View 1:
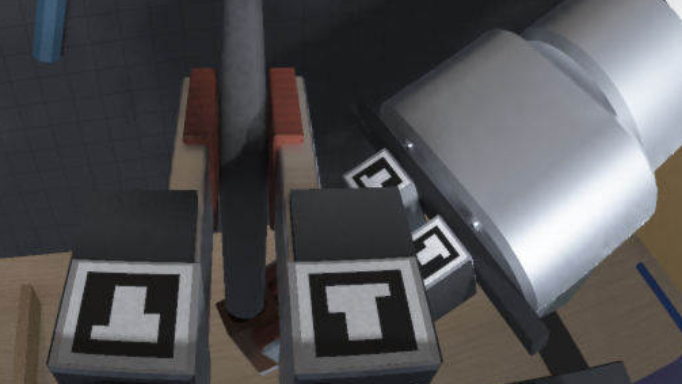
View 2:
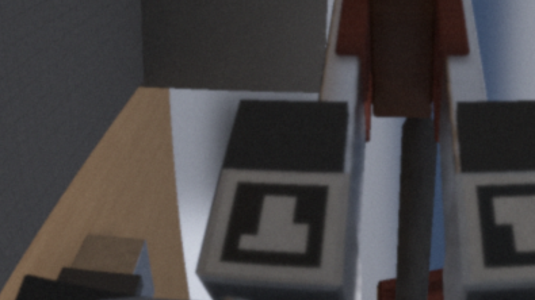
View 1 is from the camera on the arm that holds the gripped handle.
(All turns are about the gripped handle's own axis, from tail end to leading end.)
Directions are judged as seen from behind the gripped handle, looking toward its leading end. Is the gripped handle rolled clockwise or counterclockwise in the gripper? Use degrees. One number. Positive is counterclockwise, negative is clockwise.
-5.1
